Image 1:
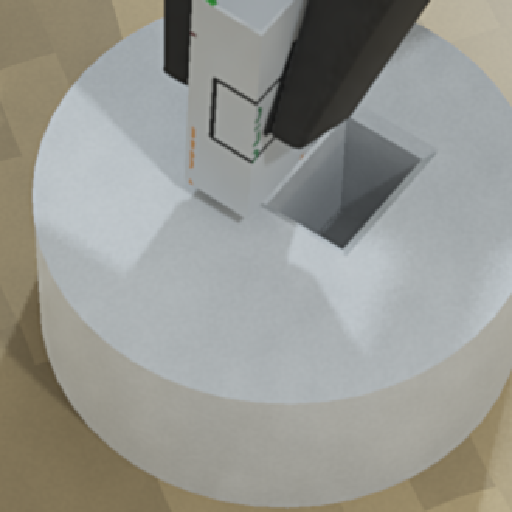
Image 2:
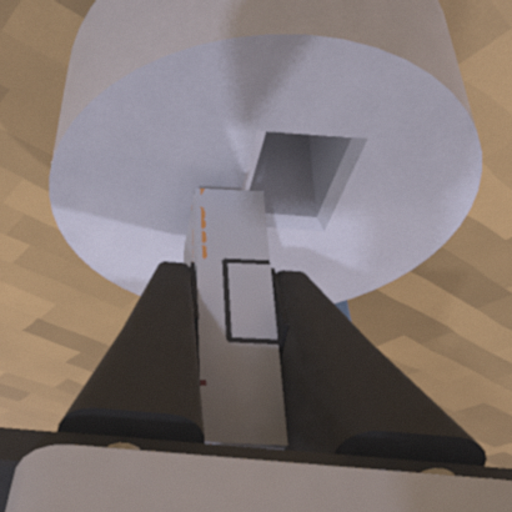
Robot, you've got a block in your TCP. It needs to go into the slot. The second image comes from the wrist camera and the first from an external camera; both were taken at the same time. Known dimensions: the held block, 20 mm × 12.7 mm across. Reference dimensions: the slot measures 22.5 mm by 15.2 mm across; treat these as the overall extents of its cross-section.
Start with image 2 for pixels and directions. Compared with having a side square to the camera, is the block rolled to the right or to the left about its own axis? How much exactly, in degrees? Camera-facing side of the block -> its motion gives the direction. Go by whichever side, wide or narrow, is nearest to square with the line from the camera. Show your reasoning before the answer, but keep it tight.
Across its leading end, its midline runs from [188, 220] to [252, 223]
Square to the camera, that would run from [188, 224] to [253, 219]
So it's rolled about 10° to the right
Answer: 10° right
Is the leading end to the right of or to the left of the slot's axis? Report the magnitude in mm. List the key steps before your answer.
Leading end at [220, 221], slot at [293, 185]
Gap along the axis ≈ 3.2 mm
Pushed straight in, it lands at [220, 209]
Its miss has a component of 74.0 px to the left
Scale that way ≈ 5.22 px/mm
Offset = 74.0 / 5.22 = 14.2 mm
Answer: 14.2 mm left
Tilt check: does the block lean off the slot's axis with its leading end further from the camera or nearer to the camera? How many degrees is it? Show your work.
If it were straight, the block would be seen about 52° from end-on
It's seen about 52° from end-on
Its tail end leans 52 - 52 = 0°
Answer: 0°
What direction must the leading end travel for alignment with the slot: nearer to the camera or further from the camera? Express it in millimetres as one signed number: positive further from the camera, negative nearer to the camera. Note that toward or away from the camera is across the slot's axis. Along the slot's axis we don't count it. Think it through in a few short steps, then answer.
Image 2: leading end at [220, 221], slot at [293, 185]
Image 1: leading end at [251, 160], slot at [345, 174]
Let g be the gap along the axis, d the offset away from image 2's camera, and s the offset to the right in image 2
s ≈ -14.2 mm
In image 2 it looks 5.5 mm out along the axis: 0.75 g + 0.66 d + 0.05 s = 5.5
In image 1 it looks 1.5 mm out along the axis: 0.59 g - 0.76 d - 0.27 s = 1.5
Solving: g = 3.3 mm, d = 5.6 mm
Answer: -5.6
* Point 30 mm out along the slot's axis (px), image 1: [352, 61]
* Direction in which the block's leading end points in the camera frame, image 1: [0.02, 0.51, 0.86]
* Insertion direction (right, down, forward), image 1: [0.05, 0.53, 0.85]
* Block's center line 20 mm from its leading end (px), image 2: [225, 308]
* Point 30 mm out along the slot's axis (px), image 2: [304, 321]
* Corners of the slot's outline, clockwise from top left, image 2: [266, 139], [353, 145], [317, 224], [243, 219]
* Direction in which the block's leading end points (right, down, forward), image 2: [0.04, -0.85, 0.52]
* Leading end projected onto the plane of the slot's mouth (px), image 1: [251, 172]
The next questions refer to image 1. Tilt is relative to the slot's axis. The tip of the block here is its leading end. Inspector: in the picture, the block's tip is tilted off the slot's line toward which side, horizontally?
Left
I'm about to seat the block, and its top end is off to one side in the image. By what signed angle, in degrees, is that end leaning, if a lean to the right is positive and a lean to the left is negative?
2°
